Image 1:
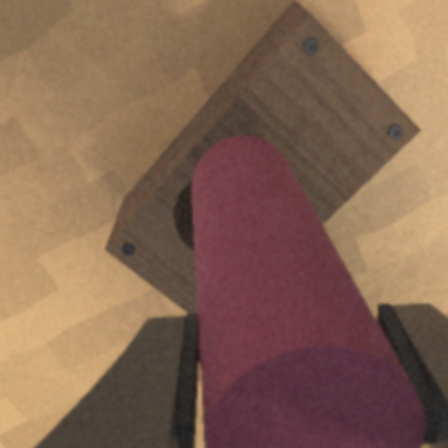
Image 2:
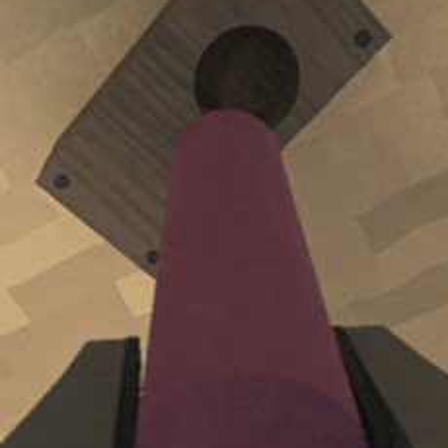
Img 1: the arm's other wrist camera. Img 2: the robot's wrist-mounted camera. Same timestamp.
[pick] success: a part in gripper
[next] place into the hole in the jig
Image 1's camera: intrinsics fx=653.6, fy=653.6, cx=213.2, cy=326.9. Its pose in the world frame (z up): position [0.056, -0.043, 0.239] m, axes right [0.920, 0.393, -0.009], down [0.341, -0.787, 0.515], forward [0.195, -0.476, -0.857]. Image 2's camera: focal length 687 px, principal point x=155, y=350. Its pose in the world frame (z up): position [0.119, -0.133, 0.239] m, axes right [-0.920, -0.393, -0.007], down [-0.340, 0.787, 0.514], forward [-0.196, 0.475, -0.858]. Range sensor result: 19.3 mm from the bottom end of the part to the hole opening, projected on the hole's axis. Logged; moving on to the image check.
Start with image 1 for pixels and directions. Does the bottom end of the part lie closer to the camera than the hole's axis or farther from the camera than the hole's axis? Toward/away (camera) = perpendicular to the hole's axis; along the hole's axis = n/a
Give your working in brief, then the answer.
Tip at x=242, y=187, hole at x=218, y=216
Gap along the axis ≈ 19.3 mm
Pushed straight in, it lands at x=240, y=165
Its miss has a component of 50.4 px closer to the camera
Scale that way ≈ 3.17 px/mm
Offset = 50.4 / 3.17 = 15.9 mm
Final answer: Closer

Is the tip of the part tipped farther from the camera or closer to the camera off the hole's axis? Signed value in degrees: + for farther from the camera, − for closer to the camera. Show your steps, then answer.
If it were straight, the part would be seen about 19° from end-on
It's seen about 17° from end-on
Its back end leans 19 - 17 = 2° closer to the camera, so its tip points farther from the camera
Final answer: 2

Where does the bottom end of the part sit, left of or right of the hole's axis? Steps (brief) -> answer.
Tip at x=242, y=187, hole at x=218, y=216
Gap along the axis ≈ 19.3 mm
Pushed straight in, it lands at x=240, y=165
Its miss has a component of 23.5 px right
Scale that way ≈ 3.29 px/mm
Offset = 23.5 / 3.29 = 7.1 mm
Final answer: Right

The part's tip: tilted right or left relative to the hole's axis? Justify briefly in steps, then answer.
Tip at x=242, y=187
50 mm back along its center line: x=262, y=257
If it were straight, that would be at x=249, y=266
The difference has a component of 13.2 px right
At about 4.86 px/mm, that's 13.2 / 4.86 = 2.7 mm
Its back end leans asin(2.7 / 50) = 3° that way, so its tip points left
Final answer: Left
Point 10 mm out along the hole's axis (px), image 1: x=218, y=229
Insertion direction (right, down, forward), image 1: [0.01, -0.51, 0.86]
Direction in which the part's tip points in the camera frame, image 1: [-0.04, -0.48, 0.88]
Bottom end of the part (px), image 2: x=225, y=165
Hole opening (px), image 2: x=246, y=83
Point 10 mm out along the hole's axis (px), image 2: x=251, y=90
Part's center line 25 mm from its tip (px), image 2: x=228, y=202
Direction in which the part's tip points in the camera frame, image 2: [0.06, -0.55, 0.83]
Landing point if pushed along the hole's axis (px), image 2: x=219, y=145
